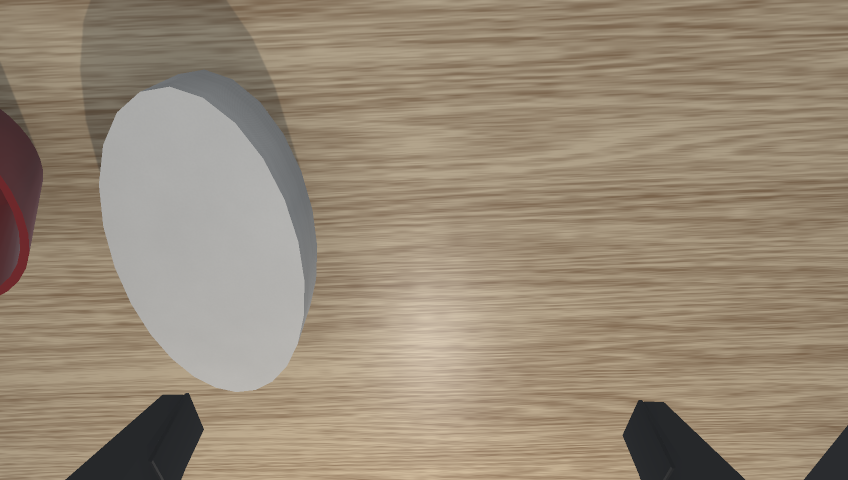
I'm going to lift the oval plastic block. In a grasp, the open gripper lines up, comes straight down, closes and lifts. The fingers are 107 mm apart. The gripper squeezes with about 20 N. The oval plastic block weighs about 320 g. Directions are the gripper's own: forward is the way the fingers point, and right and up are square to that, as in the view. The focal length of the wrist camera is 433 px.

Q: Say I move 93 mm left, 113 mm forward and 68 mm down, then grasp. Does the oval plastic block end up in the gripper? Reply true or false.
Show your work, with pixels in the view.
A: Open fingertips: (149, 306) and (345, 310)
Their height above the table: 15 mm
Way in: clear.
The fingers overlap it by 15 mm from their tips.
Width at the pads: 81 mm
Once gripped, the pads press on it about 10° from head-on.
Weight: about 320 g
Center of mass: (222, 256), 35 mm horizontally from the middle of where it's gripped
The pads can hold that.
Answer: true
